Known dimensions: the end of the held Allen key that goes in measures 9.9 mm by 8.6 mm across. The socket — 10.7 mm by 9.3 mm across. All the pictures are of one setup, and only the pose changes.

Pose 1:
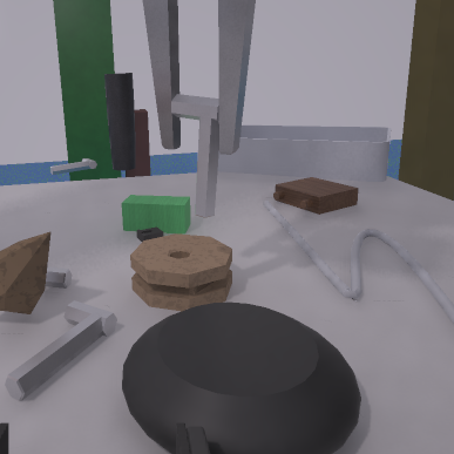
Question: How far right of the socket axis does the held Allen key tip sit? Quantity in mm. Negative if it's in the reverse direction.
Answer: 12

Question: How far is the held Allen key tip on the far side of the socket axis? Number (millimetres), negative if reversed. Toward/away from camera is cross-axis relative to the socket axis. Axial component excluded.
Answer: -8

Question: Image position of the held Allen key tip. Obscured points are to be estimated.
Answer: (204, 213)

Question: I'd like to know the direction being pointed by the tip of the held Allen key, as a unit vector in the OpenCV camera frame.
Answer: [-0.01, 0.93, 0.35]

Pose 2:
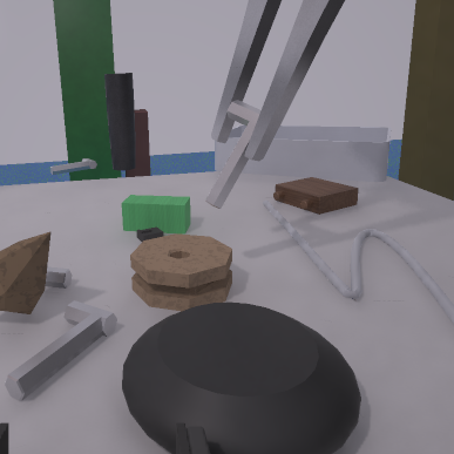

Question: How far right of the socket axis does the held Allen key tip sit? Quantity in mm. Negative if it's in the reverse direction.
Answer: 17

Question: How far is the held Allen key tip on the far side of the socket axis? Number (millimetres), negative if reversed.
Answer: 17

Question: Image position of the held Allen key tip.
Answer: (212, 204)

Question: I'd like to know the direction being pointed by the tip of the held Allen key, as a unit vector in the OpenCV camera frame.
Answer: [-0.46, 0.87, 0.17]

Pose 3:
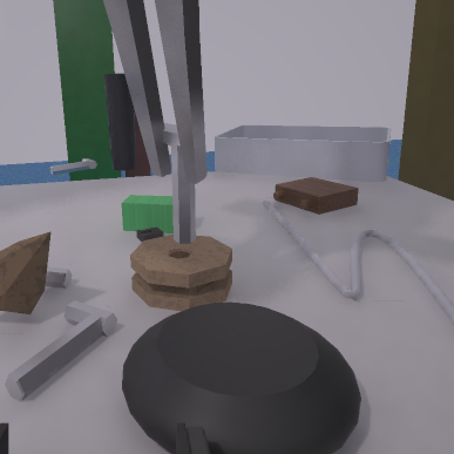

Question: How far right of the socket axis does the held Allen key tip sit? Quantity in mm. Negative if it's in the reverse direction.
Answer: 2

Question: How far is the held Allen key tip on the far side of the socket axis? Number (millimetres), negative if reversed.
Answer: -12

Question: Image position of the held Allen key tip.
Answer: (184, 241)

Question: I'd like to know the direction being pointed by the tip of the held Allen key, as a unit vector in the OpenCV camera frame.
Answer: [0.04, 0.96, 0.27]

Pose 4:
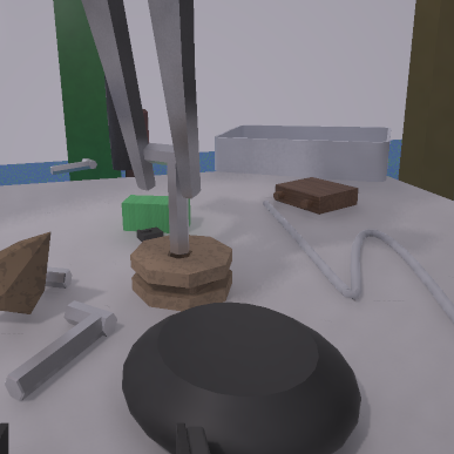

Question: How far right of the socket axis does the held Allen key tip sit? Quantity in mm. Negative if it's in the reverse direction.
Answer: 0

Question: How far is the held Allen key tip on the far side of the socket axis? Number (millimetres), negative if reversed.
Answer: 0

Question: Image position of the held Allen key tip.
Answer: (179, 251)

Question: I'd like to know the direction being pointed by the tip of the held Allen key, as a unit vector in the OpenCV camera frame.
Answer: [0.05, 0.97, 0.26]

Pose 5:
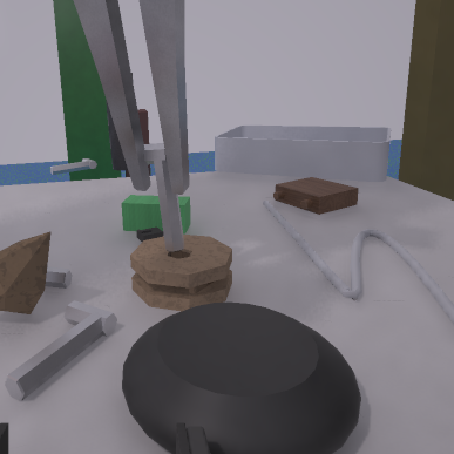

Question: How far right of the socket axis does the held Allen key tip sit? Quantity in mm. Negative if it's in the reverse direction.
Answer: -2

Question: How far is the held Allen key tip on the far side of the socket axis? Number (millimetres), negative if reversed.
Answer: 1

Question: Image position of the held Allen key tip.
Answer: (175, 249)

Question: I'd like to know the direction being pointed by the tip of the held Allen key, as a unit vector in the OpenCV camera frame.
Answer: [0.14, 0.98, 0.16]

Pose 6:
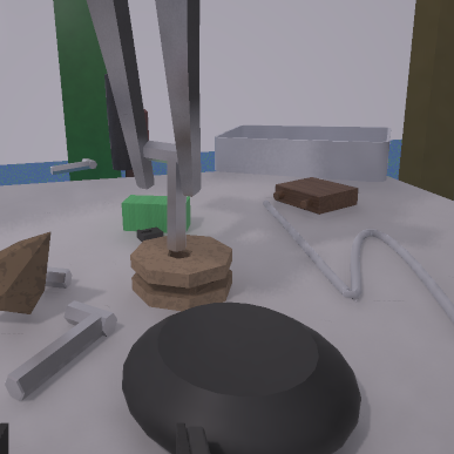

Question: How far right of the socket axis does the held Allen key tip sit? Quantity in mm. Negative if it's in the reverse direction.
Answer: -1

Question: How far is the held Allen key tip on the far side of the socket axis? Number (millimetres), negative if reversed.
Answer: 3

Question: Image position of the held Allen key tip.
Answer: (176, 248)

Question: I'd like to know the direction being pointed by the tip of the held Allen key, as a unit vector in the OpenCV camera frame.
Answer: [0.02, 0.96, 0.29]

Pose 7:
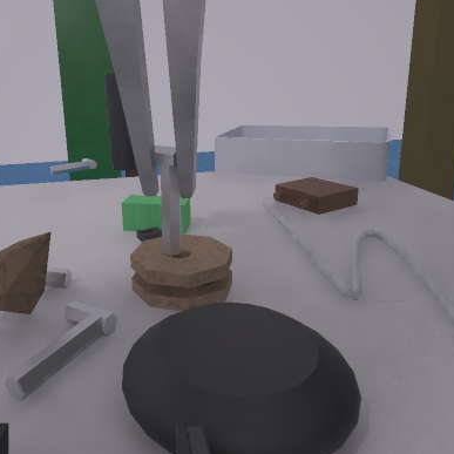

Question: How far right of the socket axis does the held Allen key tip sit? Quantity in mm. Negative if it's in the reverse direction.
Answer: -4

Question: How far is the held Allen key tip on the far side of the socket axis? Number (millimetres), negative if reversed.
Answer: 1

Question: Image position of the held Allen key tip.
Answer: (171, 252)

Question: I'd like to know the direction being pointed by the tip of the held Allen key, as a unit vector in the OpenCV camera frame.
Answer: [0.03, 0.96, 0.26]

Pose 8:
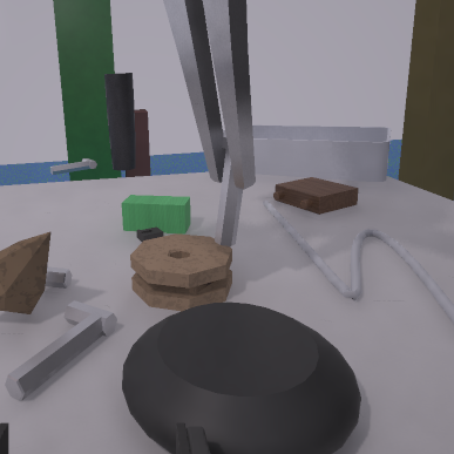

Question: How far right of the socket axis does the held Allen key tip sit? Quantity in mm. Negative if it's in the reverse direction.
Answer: 21

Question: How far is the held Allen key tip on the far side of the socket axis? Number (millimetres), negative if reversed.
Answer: -2

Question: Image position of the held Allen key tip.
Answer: (224, 243)

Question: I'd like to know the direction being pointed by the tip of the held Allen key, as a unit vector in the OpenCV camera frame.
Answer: [-0.08, 0.97, 0.22]
